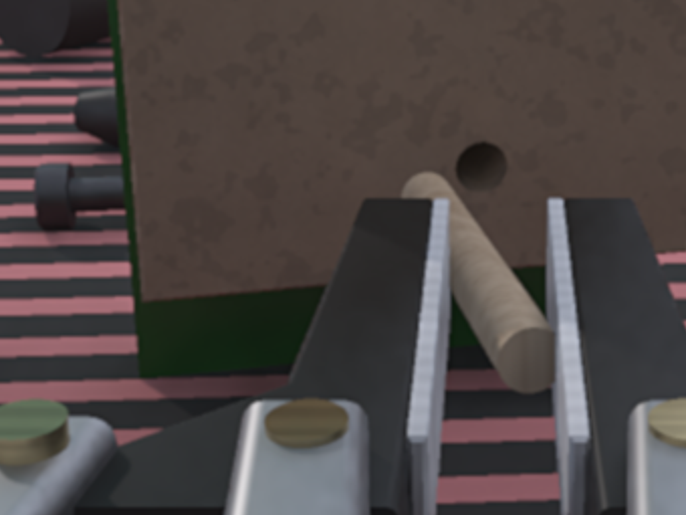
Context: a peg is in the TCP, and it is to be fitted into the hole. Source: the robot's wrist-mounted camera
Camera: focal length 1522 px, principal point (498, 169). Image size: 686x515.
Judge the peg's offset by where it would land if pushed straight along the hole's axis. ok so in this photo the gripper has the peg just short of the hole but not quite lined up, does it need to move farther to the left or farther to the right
farther to the right
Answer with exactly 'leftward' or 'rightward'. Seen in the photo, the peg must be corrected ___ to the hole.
rightward
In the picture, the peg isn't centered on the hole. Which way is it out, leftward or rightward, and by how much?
Leftward, 6.7 mm
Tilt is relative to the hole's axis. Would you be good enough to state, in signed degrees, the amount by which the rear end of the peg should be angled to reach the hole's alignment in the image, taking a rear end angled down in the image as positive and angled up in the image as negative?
+4°
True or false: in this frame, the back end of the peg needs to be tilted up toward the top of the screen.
False
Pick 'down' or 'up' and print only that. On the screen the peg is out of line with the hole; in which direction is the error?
down
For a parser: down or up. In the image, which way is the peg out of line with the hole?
down
